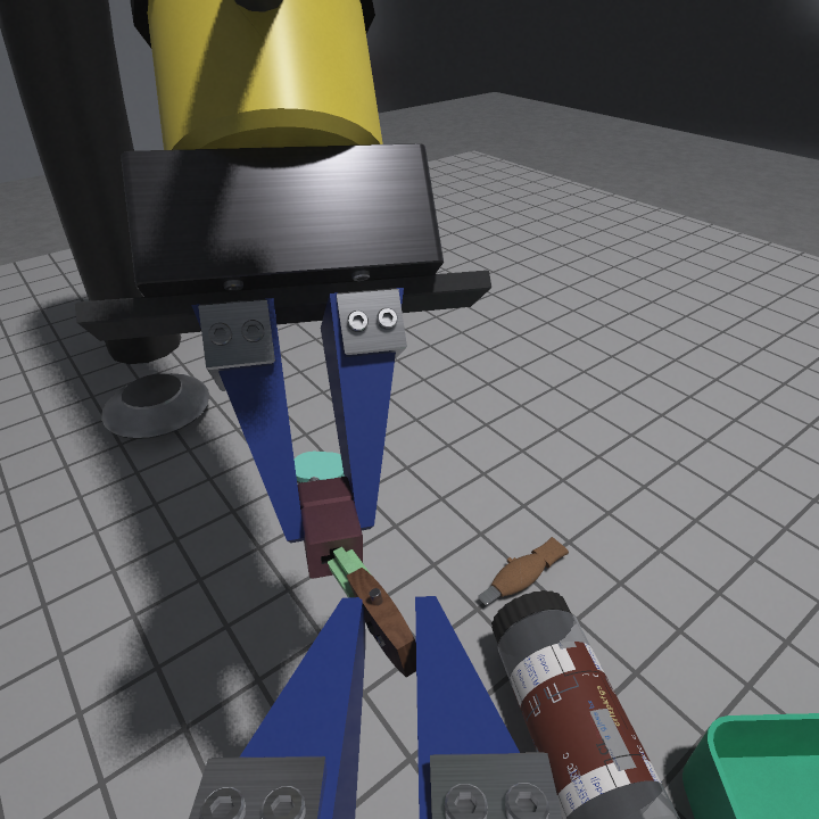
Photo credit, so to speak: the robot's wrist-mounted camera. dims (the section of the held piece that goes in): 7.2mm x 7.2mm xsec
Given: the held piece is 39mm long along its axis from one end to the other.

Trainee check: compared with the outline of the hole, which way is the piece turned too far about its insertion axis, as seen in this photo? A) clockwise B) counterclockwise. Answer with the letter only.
B
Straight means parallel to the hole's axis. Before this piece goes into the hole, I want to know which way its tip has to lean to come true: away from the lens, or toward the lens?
Toward the lens
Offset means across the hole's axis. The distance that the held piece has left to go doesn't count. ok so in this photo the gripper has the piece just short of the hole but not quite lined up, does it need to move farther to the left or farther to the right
farther to the left
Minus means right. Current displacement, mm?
-1 mm
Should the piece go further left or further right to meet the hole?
left
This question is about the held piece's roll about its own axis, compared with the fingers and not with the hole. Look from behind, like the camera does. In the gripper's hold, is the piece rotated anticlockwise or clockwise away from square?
It's rotated anticlockwise by 12 degrees.
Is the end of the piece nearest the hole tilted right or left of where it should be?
left
